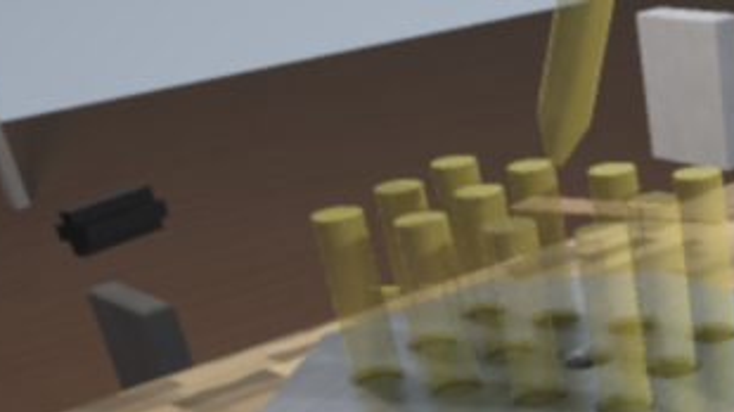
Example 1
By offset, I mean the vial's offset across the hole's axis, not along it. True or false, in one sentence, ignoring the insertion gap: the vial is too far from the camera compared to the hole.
False, it is not too far from the camera.
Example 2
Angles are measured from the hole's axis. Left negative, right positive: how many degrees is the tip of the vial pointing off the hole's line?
-20°
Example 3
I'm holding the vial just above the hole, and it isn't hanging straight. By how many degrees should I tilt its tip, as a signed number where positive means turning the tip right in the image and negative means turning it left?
20°
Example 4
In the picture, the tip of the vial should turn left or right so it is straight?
right
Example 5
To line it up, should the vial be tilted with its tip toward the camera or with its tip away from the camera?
Tilt it 4° with its tip away from the camera.
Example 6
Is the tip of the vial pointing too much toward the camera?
Yes
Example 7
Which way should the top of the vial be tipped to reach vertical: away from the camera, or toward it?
toward
